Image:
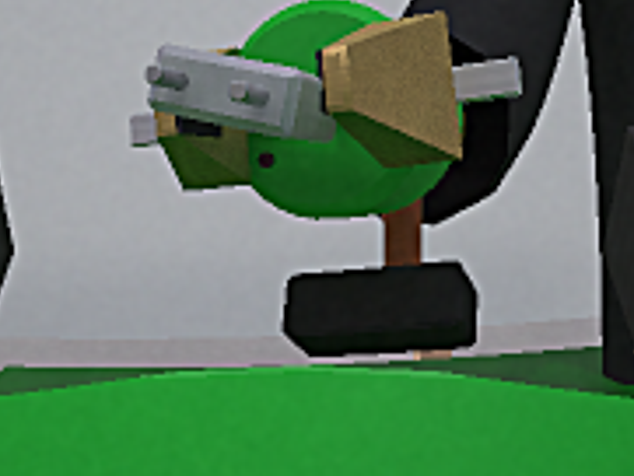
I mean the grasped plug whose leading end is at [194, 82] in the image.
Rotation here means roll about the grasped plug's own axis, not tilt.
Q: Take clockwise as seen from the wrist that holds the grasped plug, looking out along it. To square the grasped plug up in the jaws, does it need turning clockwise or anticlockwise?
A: clockwise
